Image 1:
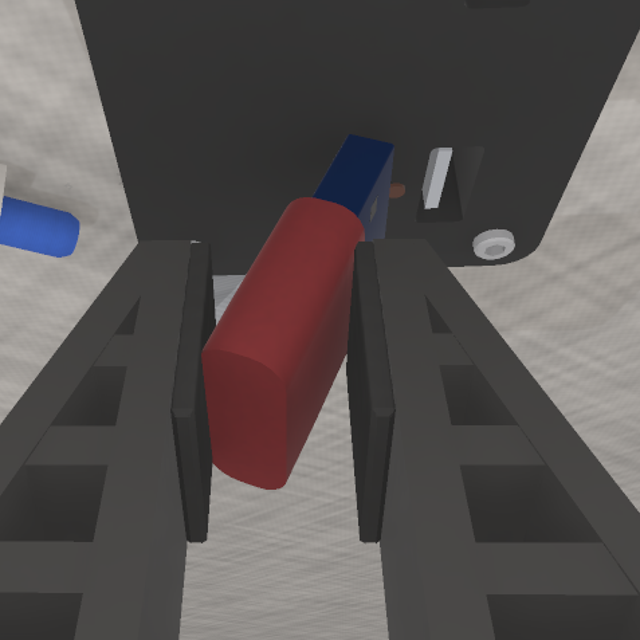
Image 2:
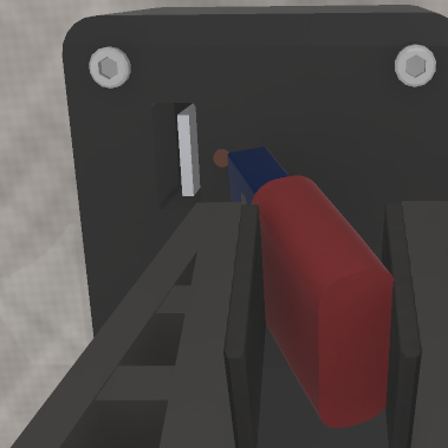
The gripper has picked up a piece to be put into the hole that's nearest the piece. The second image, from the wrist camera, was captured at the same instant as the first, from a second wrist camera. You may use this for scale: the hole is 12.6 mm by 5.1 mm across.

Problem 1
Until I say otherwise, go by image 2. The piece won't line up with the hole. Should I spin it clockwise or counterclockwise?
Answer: Spin it 3° clockwise.
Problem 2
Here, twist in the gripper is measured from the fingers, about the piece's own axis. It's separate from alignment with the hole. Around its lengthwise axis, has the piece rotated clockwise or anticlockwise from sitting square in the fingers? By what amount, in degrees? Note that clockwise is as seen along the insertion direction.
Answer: 0°
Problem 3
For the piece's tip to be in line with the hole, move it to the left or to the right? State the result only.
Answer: Left
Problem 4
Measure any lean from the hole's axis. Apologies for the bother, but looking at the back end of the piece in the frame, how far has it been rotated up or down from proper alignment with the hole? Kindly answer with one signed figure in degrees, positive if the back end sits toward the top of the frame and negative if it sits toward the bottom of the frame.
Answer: -13°
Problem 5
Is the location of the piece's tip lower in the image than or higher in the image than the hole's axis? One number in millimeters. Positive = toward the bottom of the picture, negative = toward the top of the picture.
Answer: 3.8
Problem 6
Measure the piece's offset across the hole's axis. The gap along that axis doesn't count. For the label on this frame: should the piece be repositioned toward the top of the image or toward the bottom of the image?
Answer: Top
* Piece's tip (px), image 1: (367, 188)
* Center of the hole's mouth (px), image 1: (447, 187)
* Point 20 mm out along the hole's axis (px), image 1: (476, 366)
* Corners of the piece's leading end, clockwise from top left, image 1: (348, 131), (395, 142), (385, 240), (342, 229)
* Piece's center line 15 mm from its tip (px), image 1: (312, 293)
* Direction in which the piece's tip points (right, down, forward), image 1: [0.39, -0.69, 0.61]
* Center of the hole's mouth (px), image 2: (176, 157)
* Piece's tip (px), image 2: (249, 196)
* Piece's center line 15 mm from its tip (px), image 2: (295, 264)
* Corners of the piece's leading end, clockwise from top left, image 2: (226, 152), (265, 145), (270, 237), (234, 245)
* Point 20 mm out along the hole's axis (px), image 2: (131, 202)
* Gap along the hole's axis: 2.7 mm
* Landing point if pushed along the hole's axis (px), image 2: (252, 190)
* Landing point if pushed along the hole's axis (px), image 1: (365, 166)
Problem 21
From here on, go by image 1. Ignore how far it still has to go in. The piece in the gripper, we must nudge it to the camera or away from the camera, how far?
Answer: Away from the camera, 5.6 mm.
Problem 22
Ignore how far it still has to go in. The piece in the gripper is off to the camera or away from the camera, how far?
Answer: To the camera, 5.6 mm.
